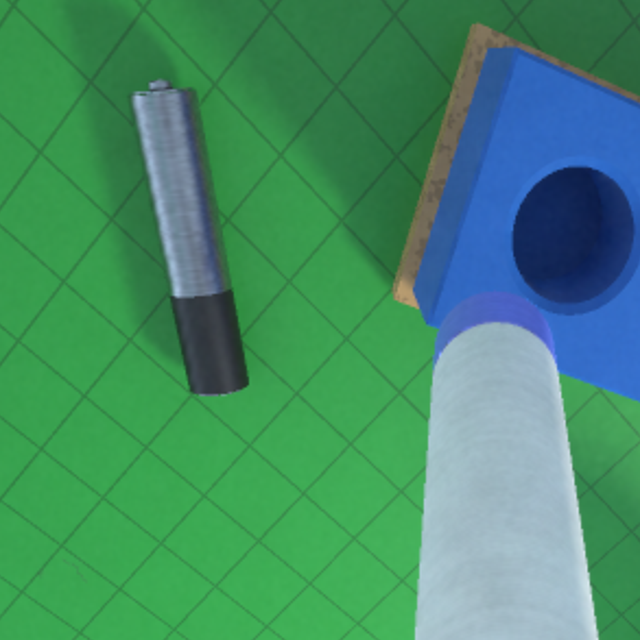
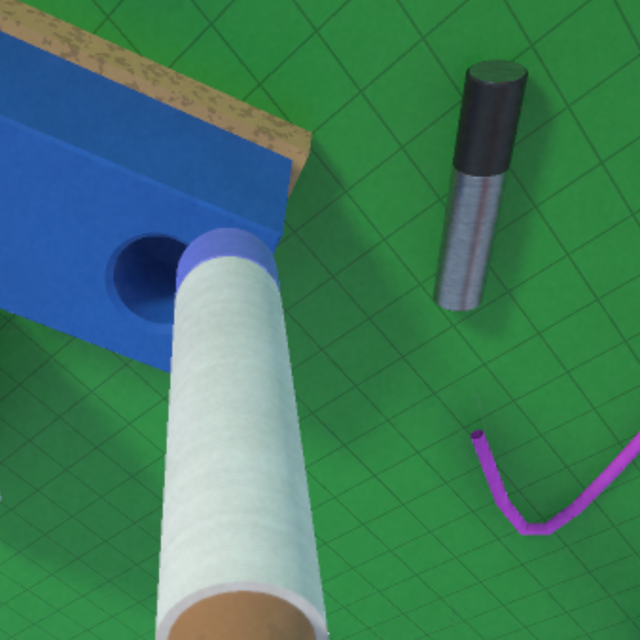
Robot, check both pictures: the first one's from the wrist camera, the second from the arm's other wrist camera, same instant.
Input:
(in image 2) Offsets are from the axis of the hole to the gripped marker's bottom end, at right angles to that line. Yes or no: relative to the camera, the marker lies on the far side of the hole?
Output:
No
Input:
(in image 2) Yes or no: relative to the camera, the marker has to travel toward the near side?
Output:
No
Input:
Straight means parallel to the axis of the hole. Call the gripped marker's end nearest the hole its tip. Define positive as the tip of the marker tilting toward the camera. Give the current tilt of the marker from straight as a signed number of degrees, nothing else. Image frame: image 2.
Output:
-10
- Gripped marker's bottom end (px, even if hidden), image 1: (493, 350)
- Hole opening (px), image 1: (575, 238)
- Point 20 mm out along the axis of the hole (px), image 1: (607, 261)
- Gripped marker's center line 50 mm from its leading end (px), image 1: (501, 544)
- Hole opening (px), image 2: (160, 286)
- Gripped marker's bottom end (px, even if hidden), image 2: (226, 276)
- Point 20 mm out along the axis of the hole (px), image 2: (141, 352)
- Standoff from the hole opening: 14.2 mm
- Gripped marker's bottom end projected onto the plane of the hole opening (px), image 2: (235, 230)
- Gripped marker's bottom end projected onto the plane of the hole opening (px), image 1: (480, 327)
